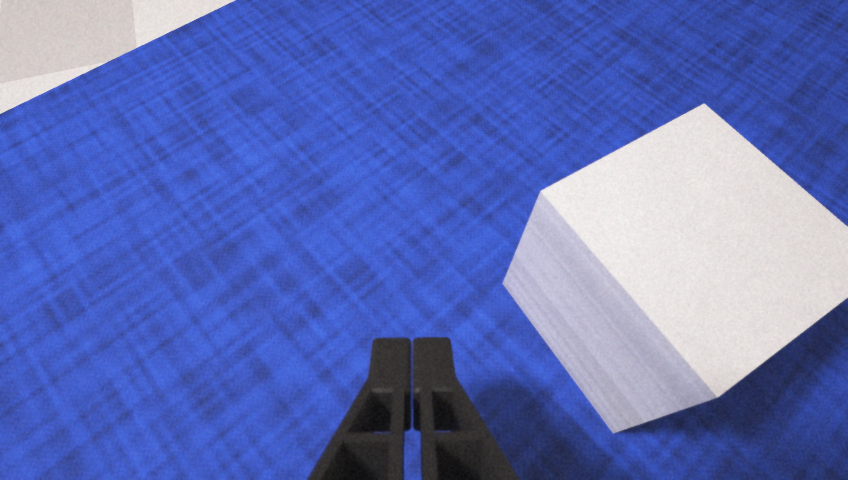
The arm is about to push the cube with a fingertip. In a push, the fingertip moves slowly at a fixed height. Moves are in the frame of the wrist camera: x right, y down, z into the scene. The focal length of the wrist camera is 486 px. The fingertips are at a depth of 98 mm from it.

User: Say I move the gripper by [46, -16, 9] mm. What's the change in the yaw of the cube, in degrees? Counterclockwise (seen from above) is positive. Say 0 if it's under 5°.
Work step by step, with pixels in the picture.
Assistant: The push goes from [411, 356] to [622, 275].
In the picture, it goes mostly right.
The center of mass is at [656, 275]. Projected to the push's height, it's at [680, 254].
The push's line passes through the center of mass.
Pushing right, through the center of mass, slides it with almost no turn.
Answer: 0

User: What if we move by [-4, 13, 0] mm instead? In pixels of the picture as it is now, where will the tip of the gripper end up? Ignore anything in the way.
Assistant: [391, 419]

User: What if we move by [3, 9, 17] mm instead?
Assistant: [424, 378]
